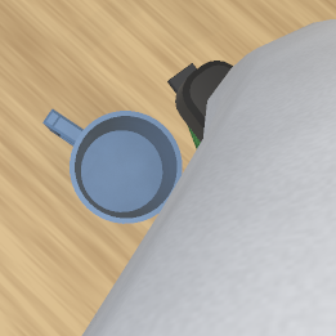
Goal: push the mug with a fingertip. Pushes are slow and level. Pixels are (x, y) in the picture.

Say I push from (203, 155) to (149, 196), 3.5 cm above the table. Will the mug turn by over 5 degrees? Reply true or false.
true
